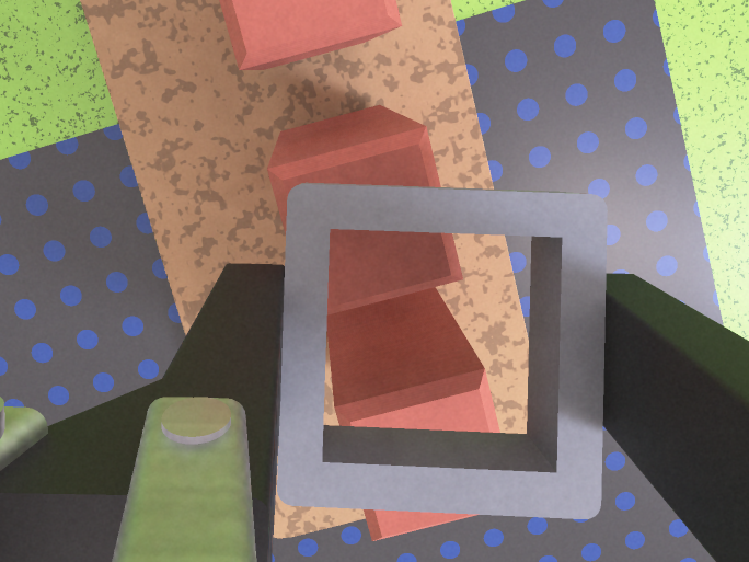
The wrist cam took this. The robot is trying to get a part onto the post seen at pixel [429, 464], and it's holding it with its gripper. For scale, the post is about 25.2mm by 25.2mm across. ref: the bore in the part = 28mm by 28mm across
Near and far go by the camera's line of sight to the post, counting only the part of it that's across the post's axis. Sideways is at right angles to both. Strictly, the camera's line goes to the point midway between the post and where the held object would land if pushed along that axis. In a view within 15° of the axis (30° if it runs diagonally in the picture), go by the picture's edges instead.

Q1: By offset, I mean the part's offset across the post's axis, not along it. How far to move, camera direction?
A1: 27.5 mm away from the camera.

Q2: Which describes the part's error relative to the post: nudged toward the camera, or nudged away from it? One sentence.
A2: It's nudged toward the camera.

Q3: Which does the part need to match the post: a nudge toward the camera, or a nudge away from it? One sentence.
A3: It needs a nudge away from the camera.

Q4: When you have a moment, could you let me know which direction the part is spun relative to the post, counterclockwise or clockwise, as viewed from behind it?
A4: Clockwise

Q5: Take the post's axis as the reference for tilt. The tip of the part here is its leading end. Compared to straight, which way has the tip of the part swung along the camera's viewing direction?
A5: Away from the camera

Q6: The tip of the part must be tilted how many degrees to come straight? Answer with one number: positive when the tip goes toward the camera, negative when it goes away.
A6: +10°

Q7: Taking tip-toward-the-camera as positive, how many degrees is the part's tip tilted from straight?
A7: -10 degrees
